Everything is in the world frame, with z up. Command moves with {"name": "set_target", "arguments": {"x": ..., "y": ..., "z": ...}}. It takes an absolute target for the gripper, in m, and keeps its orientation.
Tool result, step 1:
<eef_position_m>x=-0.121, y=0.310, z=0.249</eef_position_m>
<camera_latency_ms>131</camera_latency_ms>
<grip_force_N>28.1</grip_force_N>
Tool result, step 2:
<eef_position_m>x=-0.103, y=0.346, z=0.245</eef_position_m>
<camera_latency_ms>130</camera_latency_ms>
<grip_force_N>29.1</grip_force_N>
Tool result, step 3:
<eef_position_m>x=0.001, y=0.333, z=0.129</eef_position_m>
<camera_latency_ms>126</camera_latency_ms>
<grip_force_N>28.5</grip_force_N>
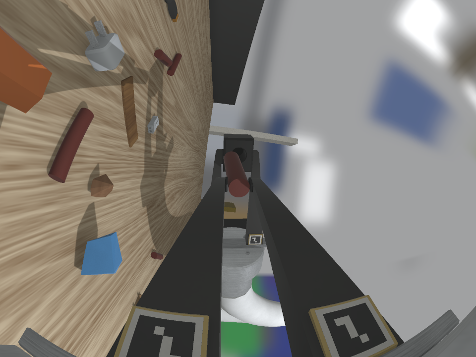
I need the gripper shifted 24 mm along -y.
{"name": "set_target", "arguments": {"x": 0.001, "y": 0.309, "z": 0.129}}
